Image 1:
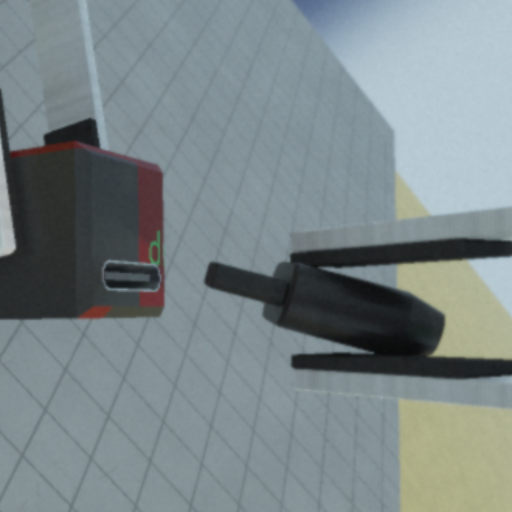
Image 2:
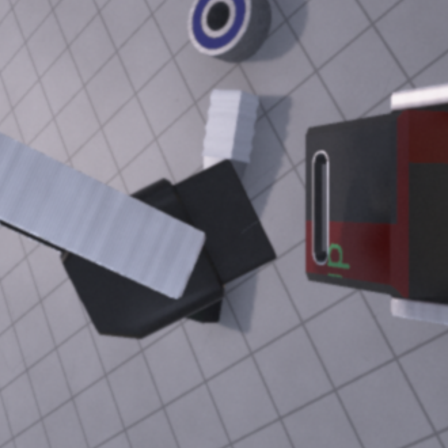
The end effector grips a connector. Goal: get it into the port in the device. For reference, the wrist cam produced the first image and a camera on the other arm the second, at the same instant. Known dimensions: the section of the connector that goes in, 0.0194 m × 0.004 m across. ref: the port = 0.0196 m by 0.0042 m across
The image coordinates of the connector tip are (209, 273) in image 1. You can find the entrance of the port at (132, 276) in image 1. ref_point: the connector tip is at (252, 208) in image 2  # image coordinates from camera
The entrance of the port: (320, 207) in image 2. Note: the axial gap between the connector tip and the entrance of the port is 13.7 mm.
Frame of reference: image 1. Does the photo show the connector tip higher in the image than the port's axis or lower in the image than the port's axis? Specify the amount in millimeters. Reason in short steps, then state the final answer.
Tip at (209, 273), port at (132, 276)
Gap along the axis ≈ 13.7 mm
Pushed straight in, it lands at (132, 276)
Its miss has a component of 0.3 px down in the image
Scale that way ≈ 5.91 px/mm
Offset = 0.3 / 5.91 = 0.1 mm
Answer: 0.1 mm lower
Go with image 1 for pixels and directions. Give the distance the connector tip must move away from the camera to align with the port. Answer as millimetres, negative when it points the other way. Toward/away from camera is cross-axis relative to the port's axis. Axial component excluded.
0.0
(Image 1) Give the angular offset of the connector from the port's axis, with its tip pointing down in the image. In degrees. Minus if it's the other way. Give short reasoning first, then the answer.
Tip at (209, 273)
30 mm back along its center line: (404, 325)
If it were straight, that would be at (416, 265)
The difference has a component of 62.7 px down in the image
At about 6.87 px/mm, that's 62.7 / 6.87 = 9.1 mm
Its back end leans asin(9.1 / 30) = 18° that way, so its tip points up in the image
Answer: -18
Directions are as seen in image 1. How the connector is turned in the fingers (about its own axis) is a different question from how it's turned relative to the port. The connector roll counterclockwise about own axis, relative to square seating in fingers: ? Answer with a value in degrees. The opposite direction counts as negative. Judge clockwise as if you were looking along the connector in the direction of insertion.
4
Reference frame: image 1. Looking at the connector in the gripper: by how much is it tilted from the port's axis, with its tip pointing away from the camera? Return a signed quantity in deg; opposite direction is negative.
-27
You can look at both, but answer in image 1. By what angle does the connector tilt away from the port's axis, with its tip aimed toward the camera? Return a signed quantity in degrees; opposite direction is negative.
27
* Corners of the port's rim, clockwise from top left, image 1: (103, 261), (159, 266), (159, 290), (103, 288)
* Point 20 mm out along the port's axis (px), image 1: (248, 271)
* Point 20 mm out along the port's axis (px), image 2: (218, 208)
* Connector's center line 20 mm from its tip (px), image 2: (148, 260)
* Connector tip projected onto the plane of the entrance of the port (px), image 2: (320, 208)
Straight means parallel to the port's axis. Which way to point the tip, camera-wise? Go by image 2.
Away from the camera.
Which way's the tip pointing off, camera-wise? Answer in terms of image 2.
Toward the camera.
